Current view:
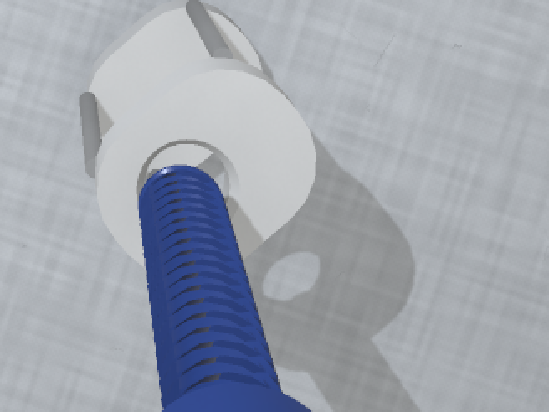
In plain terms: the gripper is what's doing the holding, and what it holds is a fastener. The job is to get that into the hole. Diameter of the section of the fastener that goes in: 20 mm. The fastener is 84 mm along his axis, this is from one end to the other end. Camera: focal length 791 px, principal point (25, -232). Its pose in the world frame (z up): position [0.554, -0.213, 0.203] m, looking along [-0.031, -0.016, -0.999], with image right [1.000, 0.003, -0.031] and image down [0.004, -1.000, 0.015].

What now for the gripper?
Swing the fastener's tail end 3° to the right and 2° nearer to the camera, pivoting on its tip. Shift the fastener 2 mm to the right and 1 mm further from the camera. Then guide it straight in.

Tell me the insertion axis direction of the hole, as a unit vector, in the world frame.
[0.00, 0.00, -1.00]

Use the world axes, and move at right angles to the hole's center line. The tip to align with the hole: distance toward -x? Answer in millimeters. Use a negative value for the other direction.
-3

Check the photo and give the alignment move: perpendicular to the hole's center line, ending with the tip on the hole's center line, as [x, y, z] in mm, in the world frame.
[2.8, -0.6, 0.0]
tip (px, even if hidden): (181, 204)
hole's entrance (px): (188, 190)
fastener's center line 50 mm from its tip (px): (220, 390)
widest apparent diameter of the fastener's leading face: 80 px
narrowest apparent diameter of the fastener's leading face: 75 px
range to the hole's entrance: 21.5 cm
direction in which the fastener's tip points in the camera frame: [0.07, -0.07, 1.00]
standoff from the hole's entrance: 7 mm
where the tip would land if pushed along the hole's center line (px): (176, 188)
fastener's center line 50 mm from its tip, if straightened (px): (231, 375)
